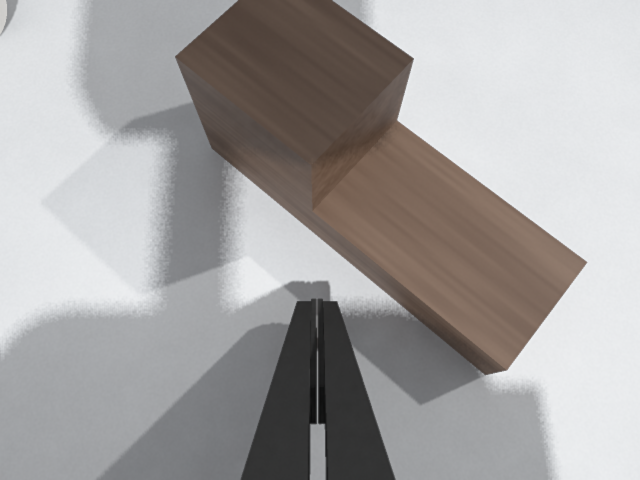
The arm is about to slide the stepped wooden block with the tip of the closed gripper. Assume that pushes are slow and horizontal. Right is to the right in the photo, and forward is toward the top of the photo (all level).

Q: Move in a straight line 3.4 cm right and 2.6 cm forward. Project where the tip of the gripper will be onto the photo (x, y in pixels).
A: (457, 206)

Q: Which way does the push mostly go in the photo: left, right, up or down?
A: right

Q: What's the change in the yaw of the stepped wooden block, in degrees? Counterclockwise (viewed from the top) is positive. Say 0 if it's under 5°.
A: 36
